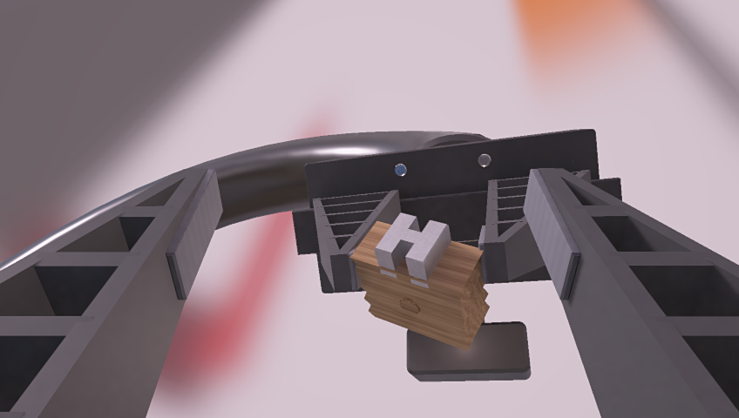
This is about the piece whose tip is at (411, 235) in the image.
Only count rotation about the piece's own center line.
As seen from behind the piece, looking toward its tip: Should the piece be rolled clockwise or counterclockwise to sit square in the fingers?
Clockwise

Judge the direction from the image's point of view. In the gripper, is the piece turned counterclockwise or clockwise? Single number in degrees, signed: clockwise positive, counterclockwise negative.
24

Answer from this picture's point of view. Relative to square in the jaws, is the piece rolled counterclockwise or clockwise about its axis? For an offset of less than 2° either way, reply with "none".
Clockwise

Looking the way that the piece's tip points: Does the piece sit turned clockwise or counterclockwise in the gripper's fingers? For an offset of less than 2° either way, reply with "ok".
Counterclockwise
